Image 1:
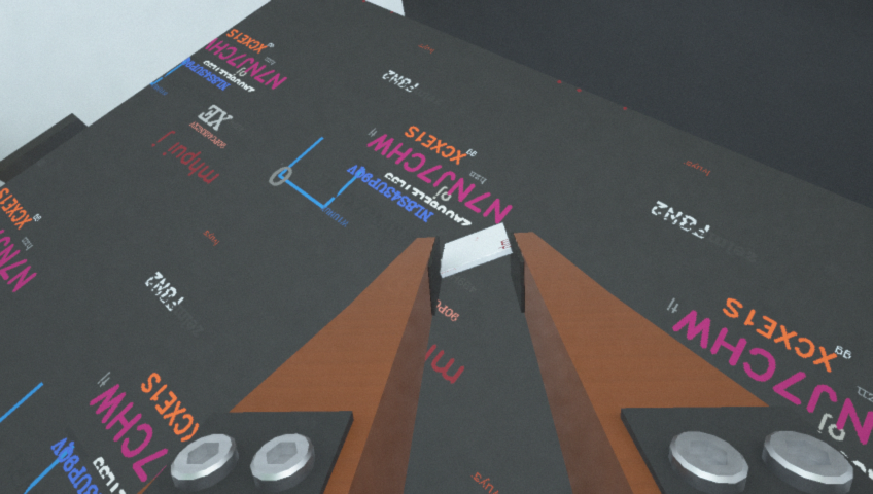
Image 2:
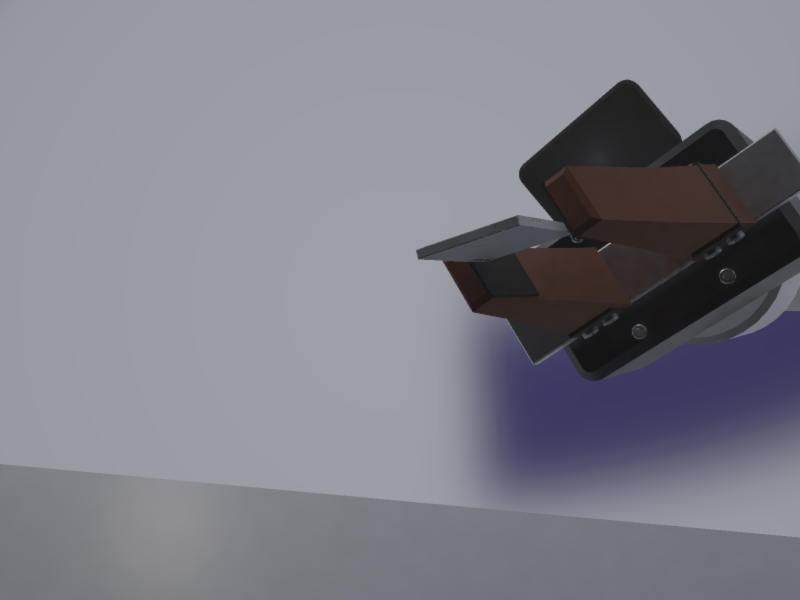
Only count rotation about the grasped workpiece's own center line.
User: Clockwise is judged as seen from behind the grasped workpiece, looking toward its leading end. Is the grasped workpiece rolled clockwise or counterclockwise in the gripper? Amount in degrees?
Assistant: Counterclockwise, 18°

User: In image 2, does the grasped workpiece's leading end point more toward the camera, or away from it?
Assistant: Toward

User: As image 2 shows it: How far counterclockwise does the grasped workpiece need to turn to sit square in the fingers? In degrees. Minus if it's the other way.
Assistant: 18

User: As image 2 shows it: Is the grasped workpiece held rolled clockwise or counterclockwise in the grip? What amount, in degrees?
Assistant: Clockwise, 18°

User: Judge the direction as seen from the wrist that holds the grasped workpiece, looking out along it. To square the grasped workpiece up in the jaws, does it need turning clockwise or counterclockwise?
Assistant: Clockwise
